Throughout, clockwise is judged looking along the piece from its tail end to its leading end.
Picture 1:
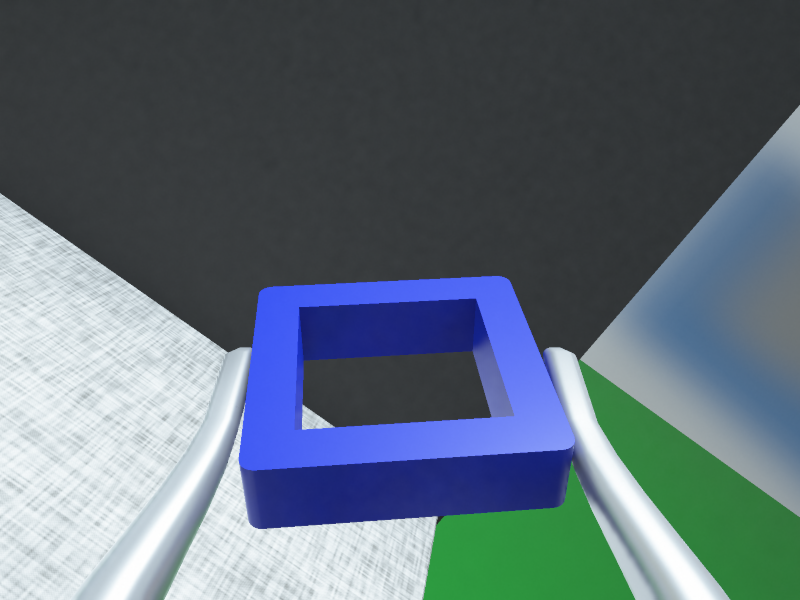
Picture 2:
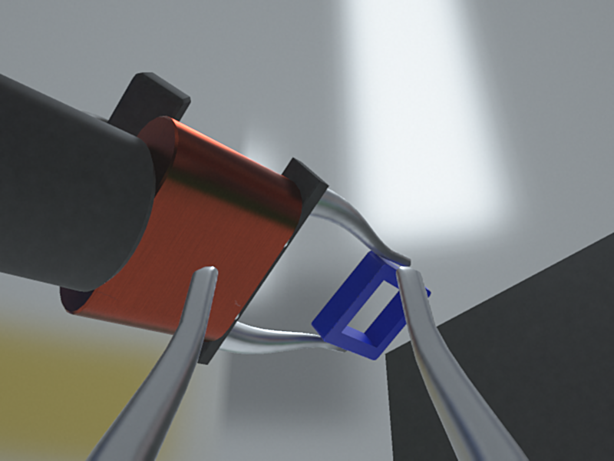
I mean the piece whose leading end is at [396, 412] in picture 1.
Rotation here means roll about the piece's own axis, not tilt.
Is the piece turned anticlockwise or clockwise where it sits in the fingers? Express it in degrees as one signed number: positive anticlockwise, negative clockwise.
5
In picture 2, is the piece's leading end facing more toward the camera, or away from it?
toward
